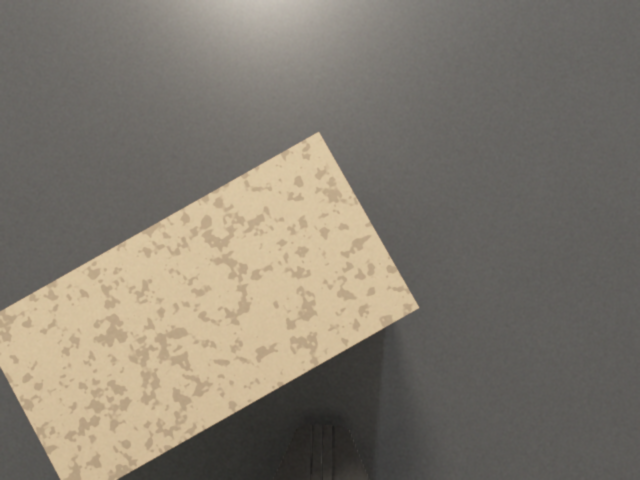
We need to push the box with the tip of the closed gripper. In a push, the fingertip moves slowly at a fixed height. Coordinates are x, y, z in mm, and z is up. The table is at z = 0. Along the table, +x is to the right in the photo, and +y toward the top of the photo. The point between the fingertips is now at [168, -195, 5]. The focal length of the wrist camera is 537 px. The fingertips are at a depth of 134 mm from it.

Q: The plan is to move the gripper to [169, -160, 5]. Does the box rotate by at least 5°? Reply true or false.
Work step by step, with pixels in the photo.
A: The push goes from [322, 431] to [329, 293].
In the photo, it goes mostly up.
The center of mass is at [223, 304]. Projected to the push's height, it's at [238, 298].
The push's line passes right of the center of mass.
Pushing up, right of the center of mass, turns it counterclockwise.
Answer: true

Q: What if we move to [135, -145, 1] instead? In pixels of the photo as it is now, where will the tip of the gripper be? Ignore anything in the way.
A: [199, 235]

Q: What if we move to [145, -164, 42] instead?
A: [195, 326]
